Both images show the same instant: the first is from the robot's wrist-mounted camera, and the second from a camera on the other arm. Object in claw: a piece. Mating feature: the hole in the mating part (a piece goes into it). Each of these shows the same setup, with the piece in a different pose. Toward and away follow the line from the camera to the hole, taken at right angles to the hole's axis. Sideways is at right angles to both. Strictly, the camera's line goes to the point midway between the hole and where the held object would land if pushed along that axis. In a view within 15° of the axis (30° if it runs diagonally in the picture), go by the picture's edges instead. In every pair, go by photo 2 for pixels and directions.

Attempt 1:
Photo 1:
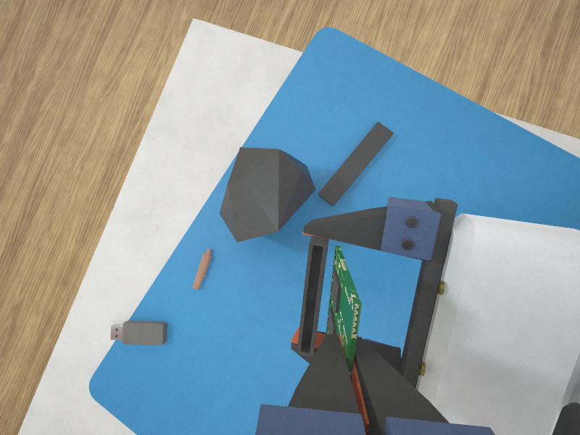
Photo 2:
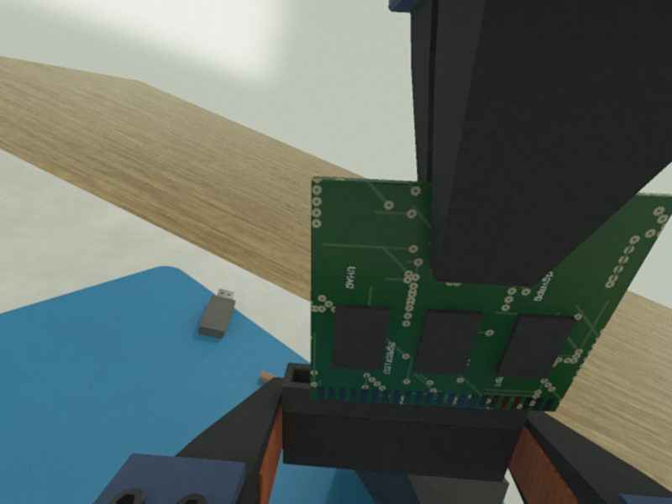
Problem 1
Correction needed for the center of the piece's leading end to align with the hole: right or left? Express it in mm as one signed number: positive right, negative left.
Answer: -5.9
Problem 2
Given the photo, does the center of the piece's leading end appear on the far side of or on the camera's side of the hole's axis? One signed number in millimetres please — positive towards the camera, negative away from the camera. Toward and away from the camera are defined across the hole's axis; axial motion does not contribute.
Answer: +6.3
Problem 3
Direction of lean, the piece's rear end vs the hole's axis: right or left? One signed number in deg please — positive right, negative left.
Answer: +2
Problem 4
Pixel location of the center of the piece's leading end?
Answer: (431, 402)
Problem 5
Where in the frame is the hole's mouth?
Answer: (403, 383)
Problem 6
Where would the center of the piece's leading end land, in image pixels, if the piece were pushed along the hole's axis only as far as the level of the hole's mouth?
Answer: (428, 414)

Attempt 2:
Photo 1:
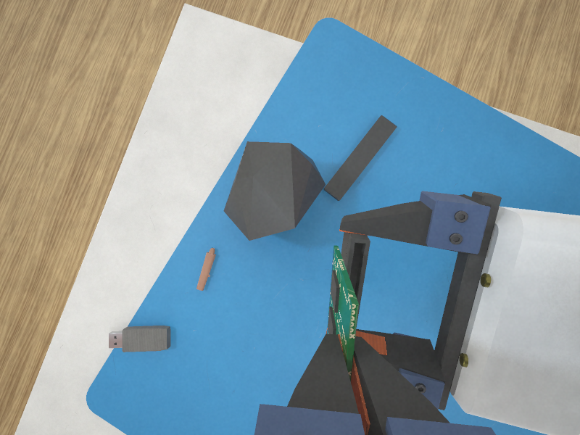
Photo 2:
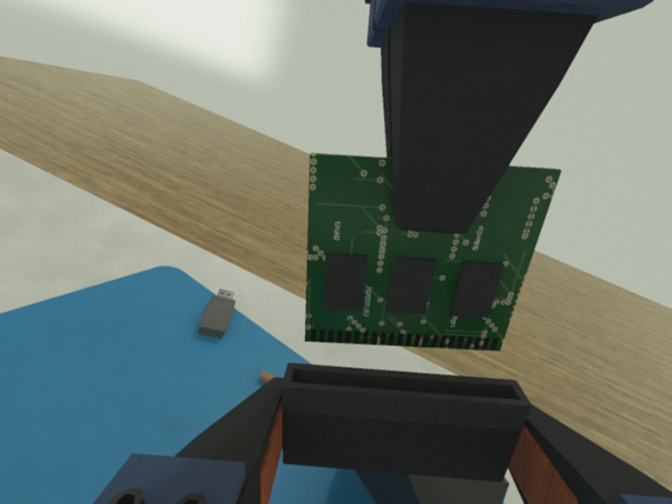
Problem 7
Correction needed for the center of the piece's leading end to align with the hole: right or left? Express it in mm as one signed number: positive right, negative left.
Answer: +1.6
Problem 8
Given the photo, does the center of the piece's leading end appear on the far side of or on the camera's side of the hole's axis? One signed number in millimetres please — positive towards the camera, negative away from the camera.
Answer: -8.3
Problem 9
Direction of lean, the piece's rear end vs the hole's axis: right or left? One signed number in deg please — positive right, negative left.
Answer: +1
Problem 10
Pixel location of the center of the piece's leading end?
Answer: (402, 344)
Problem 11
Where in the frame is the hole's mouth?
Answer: (403, 383)
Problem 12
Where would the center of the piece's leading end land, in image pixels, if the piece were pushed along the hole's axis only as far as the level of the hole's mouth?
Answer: (400, 356)

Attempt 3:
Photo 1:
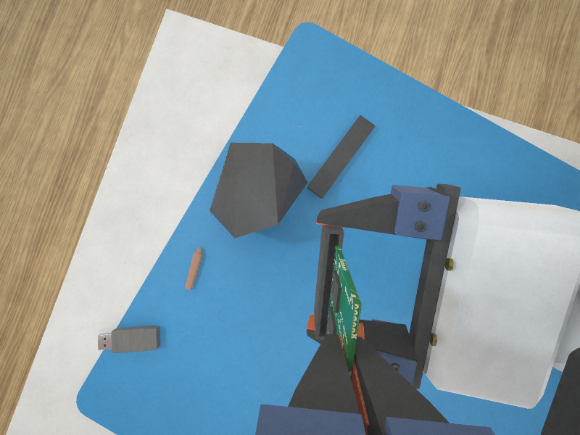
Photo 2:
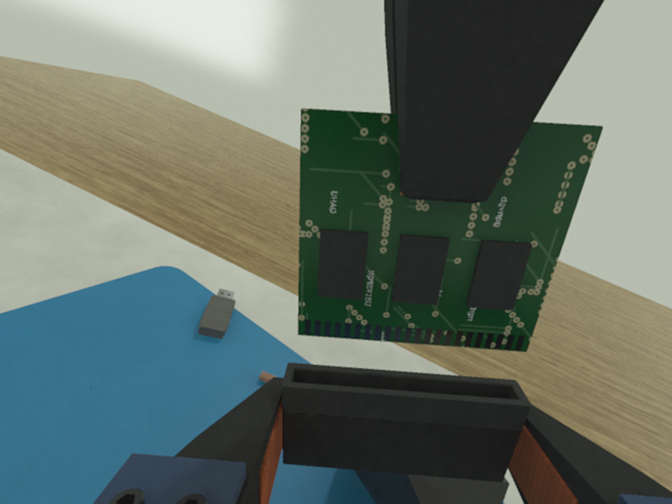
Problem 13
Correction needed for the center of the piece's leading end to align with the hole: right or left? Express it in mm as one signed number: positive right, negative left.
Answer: 0.0
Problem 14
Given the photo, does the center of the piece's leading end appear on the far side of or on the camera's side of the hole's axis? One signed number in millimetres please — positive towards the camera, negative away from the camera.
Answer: 0.0
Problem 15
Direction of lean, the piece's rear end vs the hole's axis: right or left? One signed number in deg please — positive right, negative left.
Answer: 0
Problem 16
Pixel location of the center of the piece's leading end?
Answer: (410, 341)
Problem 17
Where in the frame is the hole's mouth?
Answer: (403, 383)
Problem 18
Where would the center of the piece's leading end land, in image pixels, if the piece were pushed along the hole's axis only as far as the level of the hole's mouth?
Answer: (403, 383)

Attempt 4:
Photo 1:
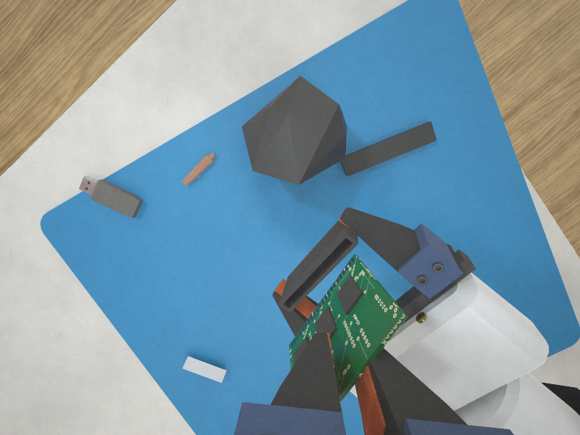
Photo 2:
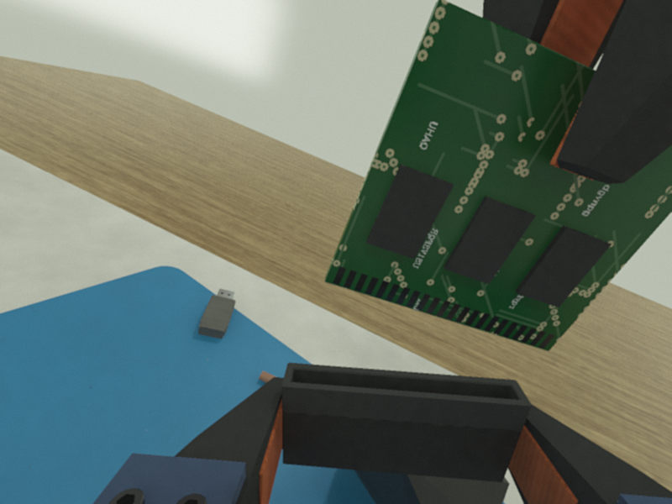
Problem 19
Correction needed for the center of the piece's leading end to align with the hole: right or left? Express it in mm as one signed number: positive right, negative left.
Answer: -4.7
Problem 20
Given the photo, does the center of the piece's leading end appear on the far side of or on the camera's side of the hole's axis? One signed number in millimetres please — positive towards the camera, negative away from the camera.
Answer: +1.3
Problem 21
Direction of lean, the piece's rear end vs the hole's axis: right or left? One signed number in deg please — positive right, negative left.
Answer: +17
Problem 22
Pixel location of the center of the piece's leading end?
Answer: (441, 316)
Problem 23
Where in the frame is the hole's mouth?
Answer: (403, 383)
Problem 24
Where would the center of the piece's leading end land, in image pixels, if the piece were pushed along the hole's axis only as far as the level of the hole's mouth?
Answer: (424, 394)

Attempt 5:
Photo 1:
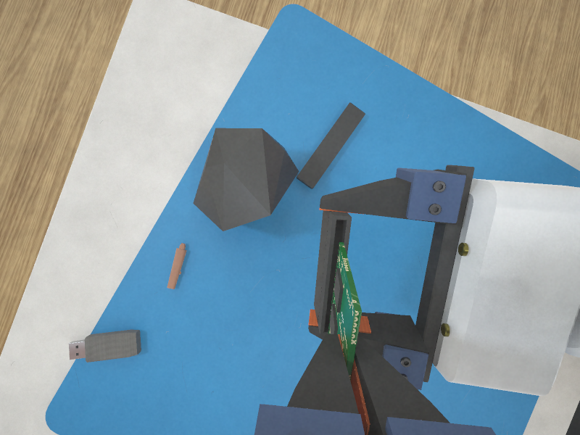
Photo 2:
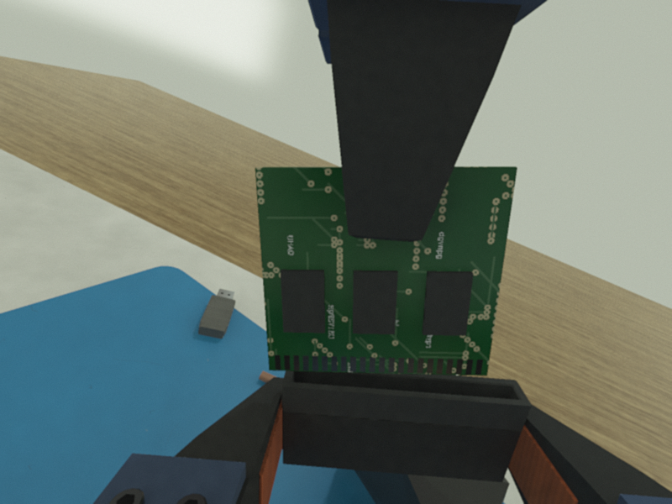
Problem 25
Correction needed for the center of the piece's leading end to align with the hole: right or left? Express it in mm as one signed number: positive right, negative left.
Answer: +6.0
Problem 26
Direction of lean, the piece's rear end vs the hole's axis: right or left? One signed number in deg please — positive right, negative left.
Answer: -5
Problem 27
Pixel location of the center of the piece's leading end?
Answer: (376, 371)
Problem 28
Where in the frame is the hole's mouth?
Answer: (403, 383)
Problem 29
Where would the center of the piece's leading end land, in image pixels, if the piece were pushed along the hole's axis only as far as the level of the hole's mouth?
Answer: (375, 380)
